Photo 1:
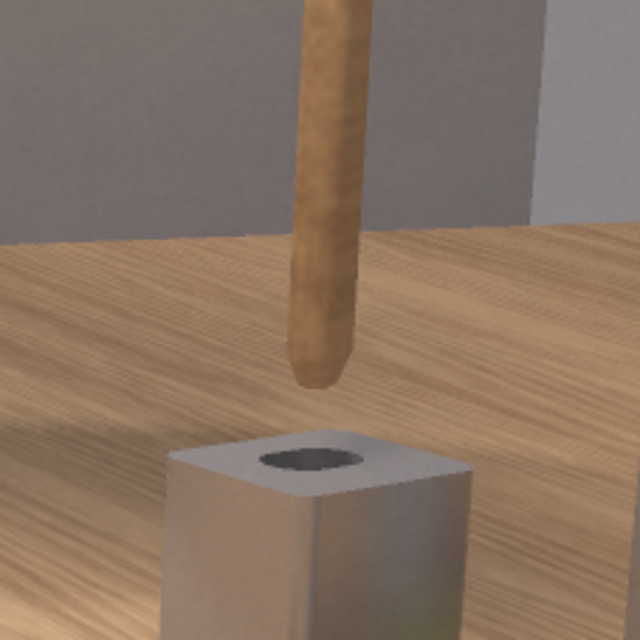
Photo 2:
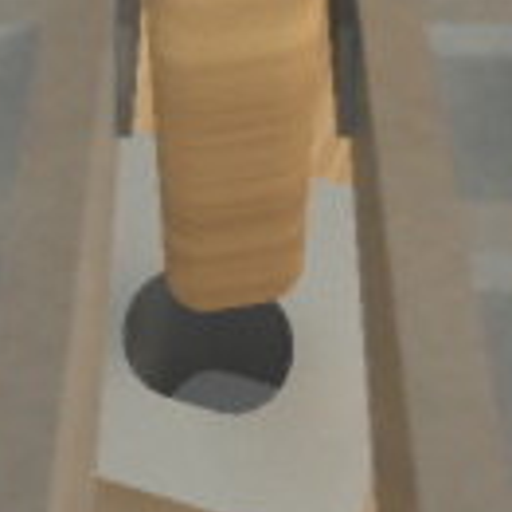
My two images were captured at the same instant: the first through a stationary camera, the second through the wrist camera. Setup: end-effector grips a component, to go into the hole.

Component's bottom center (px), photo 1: (318, 382)
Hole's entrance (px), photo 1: (311, 459)
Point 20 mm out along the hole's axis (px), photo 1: (321, 300)
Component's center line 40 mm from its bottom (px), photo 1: (335, 58)
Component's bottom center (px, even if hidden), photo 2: (234, 278)
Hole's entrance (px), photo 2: (207, 339)
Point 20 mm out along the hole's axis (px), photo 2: (187, 271)
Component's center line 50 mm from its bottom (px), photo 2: (233, 28)
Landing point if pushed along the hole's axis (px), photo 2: (242, 313)
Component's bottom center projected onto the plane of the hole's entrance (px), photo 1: (313, 465)
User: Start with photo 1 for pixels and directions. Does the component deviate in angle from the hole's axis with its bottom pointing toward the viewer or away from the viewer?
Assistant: Away
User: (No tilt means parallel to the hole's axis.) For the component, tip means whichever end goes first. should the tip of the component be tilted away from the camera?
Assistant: no
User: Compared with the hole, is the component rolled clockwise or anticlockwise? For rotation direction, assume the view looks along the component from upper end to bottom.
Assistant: Anticlockwise
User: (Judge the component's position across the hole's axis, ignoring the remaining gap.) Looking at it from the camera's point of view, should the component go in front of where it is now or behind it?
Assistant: behind
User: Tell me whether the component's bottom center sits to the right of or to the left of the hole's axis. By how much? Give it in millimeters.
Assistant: Right, 0.2 mm
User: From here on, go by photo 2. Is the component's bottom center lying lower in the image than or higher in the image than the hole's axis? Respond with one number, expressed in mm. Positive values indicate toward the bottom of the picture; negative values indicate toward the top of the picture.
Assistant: -1.9
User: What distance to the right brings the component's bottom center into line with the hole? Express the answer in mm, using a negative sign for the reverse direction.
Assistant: -2.9
